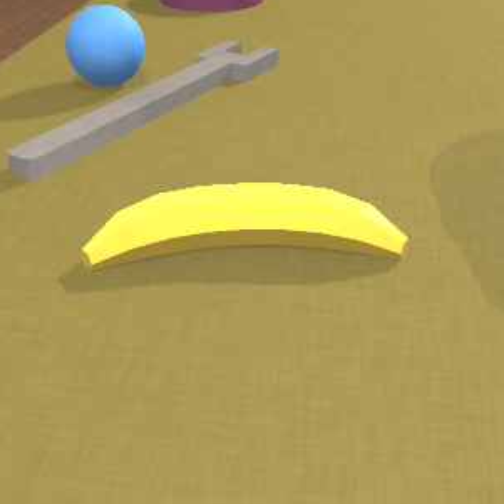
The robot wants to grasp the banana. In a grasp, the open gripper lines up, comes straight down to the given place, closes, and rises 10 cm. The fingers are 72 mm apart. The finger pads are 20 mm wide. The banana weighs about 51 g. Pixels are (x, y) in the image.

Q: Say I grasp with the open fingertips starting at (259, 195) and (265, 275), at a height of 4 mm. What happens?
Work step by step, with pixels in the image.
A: Way in: clear.
The fingers overlap it by 20 mm from their tips.
Width at the pads: 27 mm
Once gripped, the pads press on it head-on.
Weight: about 51 g
Center of mass: (245, 221), 7 mm horizontally from the middle of where it's gripped
The pads can hold that.
Answer: It's held firmly, and lifts cleanly.
